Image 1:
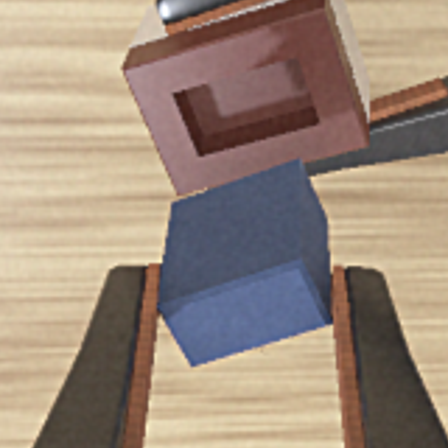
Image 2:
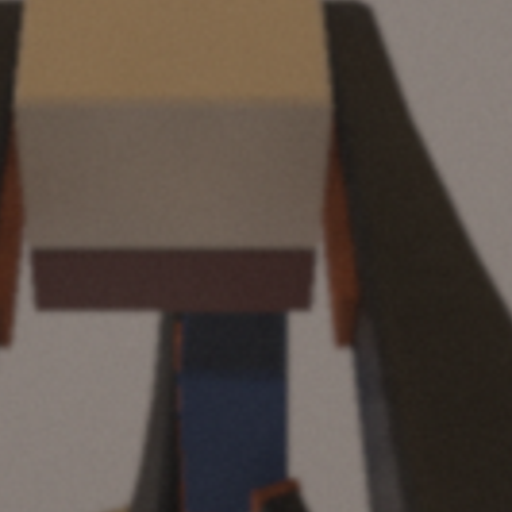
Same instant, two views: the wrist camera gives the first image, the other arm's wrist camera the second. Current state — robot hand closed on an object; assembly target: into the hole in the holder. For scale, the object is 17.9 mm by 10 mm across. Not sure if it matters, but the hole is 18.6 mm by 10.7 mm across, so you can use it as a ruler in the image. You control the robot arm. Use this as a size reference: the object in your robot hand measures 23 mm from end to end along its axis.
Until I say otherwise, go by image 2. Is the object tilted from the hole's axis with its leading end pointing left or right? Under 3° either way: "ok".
ok
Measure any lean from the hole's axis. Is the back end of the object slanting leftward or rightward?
It slants rightward.
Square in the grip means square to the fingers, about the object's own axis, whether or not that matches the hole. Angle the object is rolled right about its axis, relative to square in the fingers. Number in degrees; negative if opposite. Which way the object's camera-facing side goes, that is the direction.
-23.6
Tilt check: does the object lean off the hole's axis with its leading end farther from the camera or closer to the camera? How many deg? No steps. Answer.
2.5° farther
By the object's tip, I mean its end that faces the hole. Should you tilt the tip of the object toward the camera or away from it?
toward
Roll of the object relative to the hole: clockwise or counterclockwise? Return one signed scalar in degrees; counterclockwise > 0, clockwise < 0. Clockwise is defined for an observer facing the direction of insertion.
3.5
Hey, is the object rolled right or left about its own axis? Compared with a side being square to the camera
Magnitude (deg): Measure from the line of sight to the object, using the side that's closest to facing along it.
2.6° left
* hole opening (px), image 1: (246, 108)
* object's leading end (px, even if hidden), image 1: (250, 207)
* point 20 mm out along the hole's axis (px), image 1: (232, 180)
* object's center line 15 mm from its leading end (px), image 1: (246, 275)
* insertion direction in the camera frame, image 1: [0.08, -0.55, 0.83]
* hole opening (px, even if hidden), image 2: (173, 170)
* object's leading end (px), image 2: (236, 296)
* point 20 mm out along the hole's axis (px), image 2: (173, 311)
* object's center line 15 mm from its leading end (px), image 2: (238, 393)
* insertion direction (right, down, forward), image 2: [0.00, -0.75, -0.66]
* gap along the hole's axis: 17.5 mm
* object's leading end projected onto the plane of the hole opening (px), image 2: (241, 171)
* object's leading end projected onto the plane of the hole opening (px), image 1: (260, 144)
